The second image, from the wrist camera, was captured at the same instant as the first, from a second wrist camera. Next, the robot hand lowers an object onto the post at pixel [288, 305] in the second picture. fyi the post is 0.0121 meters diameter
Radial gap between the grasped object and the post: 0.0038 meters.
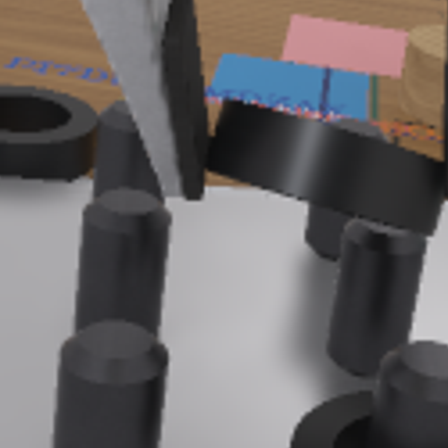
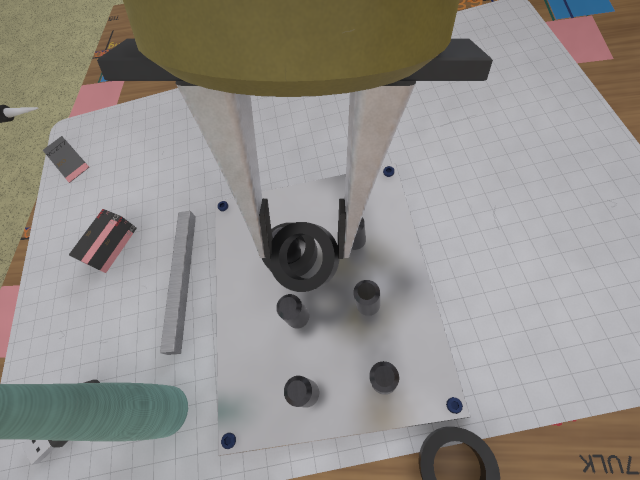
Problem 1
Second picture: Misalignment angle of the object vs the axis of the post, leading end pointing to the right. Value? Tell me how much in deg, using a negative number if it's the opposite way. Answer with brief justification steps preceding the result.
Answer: Leading end at [307, 256]
10 mm back along its center line: [299, 256]
If it were straight, that would be at [302, 247]
The difference has a component of 3.4 px to the left
At about 2.32 px/mm, that's 3.4 / 2.32 = 1.5 mm
Its rear end leans asin(1.5 / 10) = 9° that way, so its leading end points to the right
Answer: +9
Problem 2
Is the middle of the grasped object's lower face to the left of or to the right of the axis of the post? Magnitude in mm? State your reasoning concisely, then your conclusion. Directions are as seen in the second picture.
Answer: Leading end at [307, 256], post at [288, 305]
Gap along the axis ≈ 10.0 mm
Pushed straight on, it lands at [311, 264]
Its miss has a component of 22.2 px to the right
Scale that way ≈ 2.11 px/mm
Offset = 22.2 / 2.11 = 10.5 mm
Answer: 10.5 mm right
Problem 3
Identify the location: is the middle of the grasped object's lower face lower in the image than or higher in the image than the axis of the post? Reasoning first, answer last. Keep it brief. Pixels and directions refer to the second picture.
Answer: Leading end at [307, 256], post at [288, 305]
Gap along the axis ≈ 10.0 mm
Pushed straight on, it lands at [311, 264]
Its miss has a component of 39.9 px toward the top of the picture
Scale that way ≈ 2.06 px/mm
Offset = 39.9 / 2.06 = 19.4 mm
Answer: Higher
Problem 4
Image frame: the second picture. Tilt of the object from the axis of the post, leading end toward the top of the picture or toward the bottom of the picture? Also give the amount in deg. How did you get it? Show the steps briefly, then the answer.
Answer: Leading end at [307, 256]
10 mm back along its center line: [299, 256]
If it were straight, that would be at [302, 247]
The difference has a component of 8.3 px toward the bottom of the picture
At about 2.16 px/mm, that's 8.3 / 2.16 = 3.8 mm
Its rear end leans asin(3.8 / 10) = 22° that way, so its leading end points toward the top of the picture
Answer: 22° up
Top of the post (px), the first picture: [388, 222]
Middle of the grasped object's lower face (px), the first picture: [318, 203]
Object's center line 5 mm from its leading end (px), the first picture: [329, 164]
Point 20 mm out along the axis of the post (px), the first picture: [411, 90]
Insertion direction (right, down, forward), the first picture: [-0.15, 0.92, 0.35]
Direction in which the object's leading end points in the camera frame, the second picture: [0.28, 0.03, 0.96]
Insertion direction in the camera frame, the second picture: [0.15, 0.42, 0.89]
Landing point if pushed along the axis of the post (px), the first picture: [307, 274]
